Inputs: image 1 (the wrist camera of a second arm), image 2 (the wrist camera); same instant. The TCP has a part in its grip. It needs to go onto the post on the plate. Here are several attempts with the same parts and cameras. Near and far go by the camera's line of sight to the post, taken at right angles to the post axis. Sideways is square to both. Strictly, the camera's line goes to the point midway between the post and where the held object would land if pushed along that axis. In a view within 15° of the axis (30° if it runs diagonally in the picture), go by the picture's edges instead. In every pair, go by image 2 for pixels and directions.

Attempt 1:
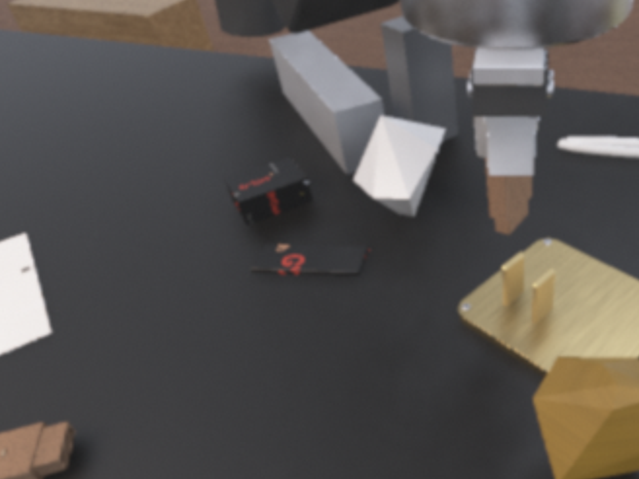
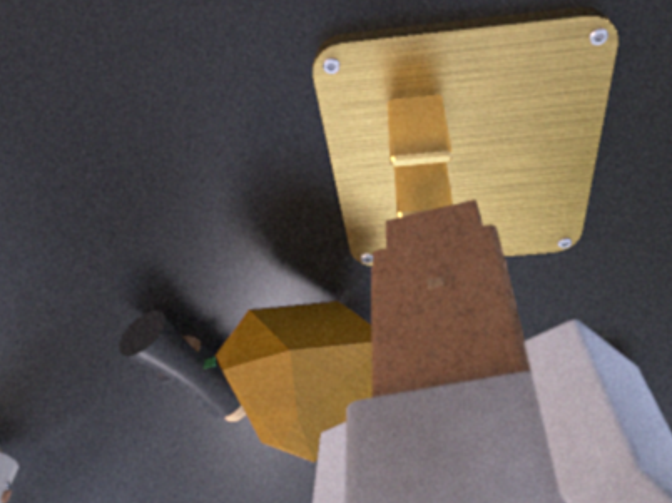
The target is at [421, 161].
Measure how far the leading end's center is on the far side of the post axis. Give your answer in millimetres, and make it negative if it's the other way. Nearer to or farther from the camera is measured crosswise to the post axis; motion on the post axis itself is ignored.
-1.4

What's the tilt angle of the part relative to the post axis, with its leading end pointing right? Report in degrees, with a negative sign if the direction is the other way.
0

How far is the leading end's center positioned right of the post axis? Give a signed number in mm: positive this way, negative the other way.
1.2

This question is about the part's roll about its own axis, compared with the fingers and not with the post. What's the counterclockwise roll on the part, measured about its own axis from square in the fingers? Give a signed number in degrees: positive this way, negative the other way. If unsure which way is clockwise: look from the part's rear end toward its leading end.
-26
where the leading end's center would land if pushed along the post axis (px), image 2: [426, 156]
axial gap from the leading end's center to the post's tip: 21.9 mm

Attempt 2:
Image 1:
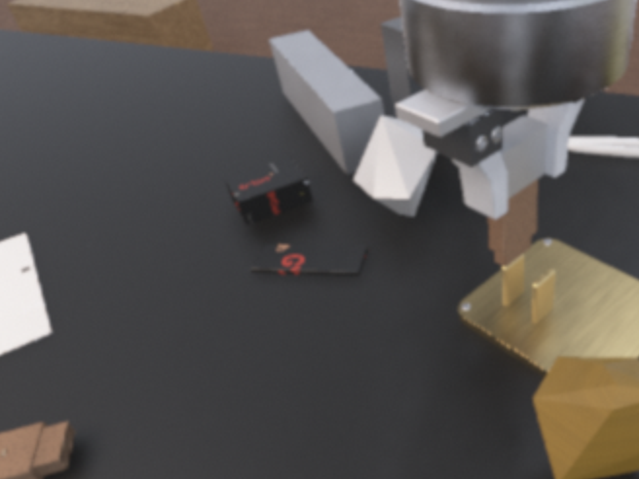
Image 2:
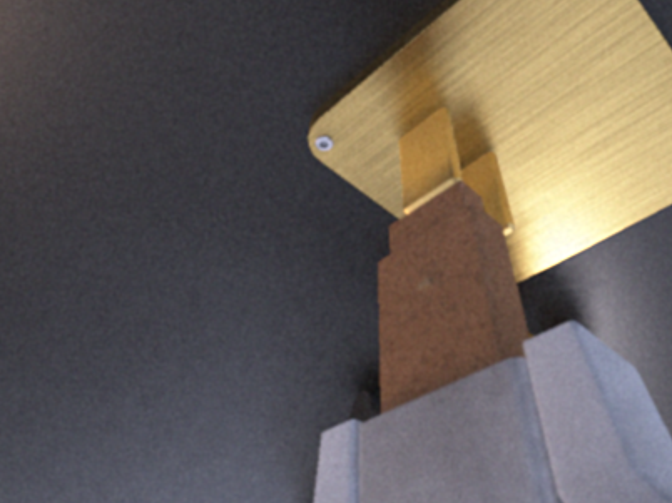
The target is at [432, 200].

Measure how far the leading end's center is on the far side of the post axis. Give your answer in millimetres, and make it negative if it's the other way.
0.0

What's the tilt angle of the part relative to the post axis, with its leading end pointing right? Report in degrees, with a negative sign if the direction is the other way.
0

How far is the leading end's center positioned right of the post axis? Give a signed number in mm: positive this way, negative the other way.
0.0

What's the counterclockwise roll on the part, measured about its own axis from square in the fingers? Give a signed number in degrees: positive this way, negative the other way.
0
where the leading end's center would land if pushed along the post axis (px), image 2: [432, 200]
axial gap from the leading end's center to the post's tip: 3.3 mm

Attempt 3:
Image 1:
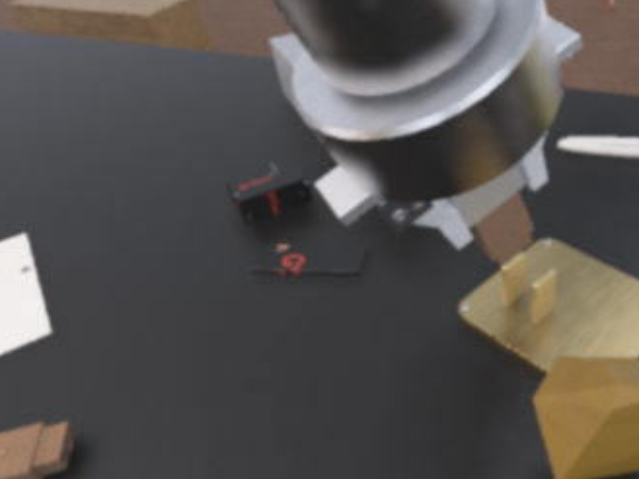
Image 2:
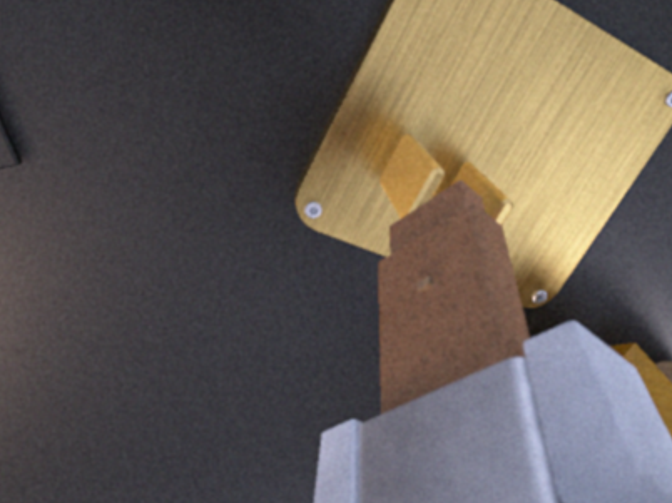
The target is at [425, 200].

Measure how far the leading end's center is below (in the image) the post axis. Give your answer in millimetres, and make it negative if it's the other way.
-0.2

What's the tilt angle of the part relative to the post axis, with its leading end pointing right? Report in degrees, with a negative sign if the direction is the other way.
11

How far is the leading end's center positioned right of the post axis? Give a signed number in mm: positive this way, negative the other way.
0.0

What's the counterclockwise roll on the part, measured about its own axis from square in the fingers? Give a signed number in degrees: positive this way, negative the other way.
0
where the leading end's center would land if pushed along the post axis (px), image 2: [425, 199]
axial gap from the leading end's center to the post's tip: 6.5 mm

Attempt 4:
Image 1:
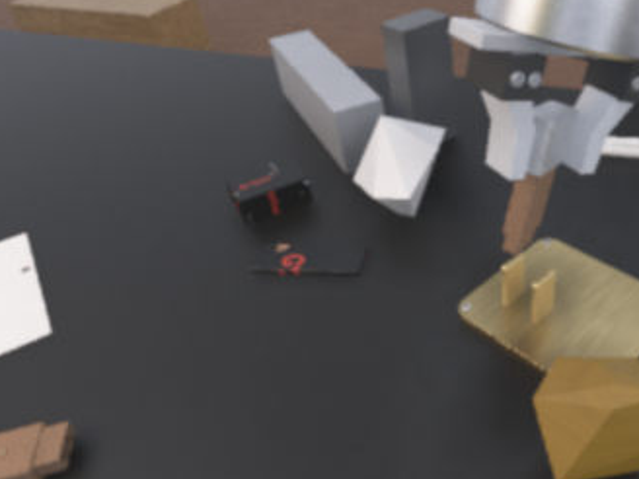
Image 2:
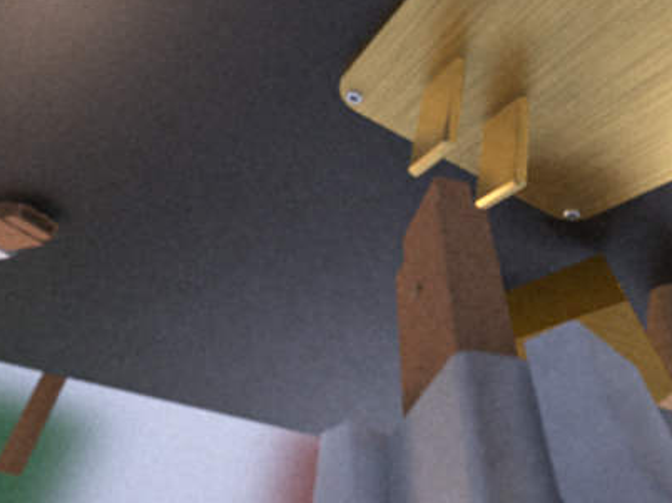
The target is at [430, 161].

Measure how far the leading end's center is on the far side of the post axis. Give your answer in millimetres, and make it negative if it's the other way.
1.9

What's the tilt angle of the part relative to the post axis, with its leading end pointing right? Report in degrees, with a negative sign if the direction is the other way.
-11

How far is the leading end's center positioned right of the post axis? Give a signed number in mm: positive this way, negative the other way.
2.4

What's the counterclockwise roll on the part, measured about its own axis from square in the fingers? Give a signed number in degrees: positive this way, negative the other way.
29
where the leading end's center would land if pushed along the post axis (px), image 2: [440, 168]
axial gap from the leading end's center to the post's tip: 11.2 mm

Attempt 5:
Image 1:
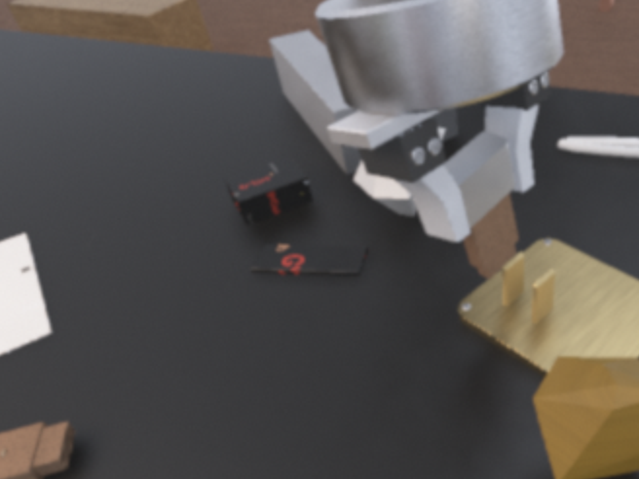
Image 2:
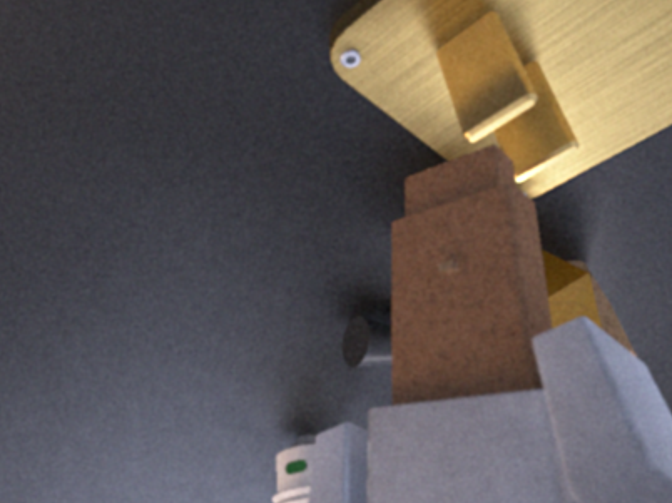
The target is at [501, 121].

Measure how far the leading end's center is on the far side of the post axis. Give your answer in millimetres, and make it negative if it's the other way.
3.3

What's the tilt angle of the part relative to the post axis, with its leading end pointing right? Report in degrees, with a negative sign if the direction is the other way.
11

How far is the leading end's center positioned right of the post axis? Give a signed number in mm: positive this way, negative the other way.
-10.4

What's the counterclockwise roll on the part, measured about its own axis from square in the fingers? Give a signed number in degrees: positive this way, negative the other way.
-4
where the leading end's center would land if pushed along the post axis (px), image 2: [451, 151]
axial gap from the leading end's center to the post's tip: 4.6 mm

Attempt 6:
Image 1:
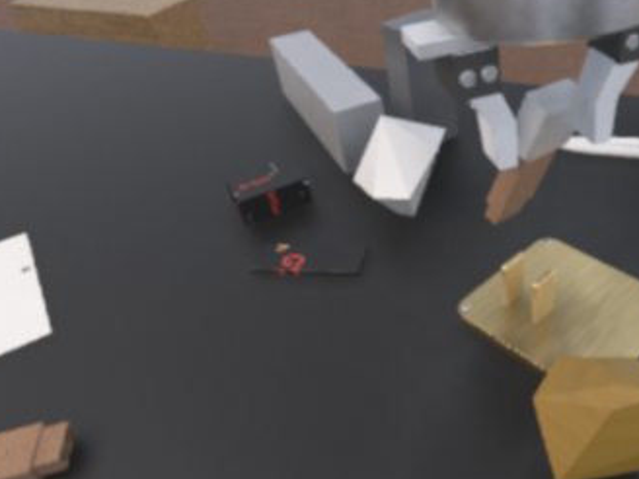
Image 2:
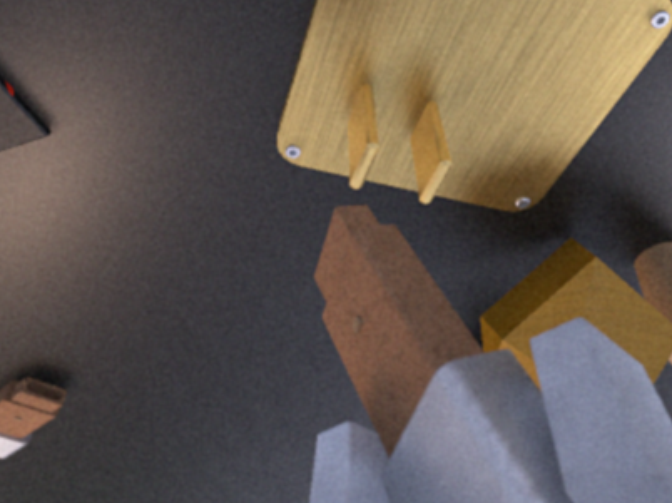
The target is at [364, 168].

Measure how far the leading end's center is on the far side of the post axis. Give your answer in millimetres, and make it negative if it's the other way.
-2.6

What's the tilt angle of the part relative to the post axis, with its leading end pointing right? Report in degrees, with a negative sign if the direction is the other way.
-22

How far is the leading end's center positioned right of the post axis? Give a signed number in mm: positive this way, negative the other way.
-6.2

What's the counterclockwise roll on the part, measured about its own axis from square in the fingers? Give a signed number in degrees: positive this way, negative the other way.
25
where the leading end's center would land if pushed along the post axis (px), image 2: [338, 161]
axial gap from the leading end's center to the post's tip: 25.1 mm
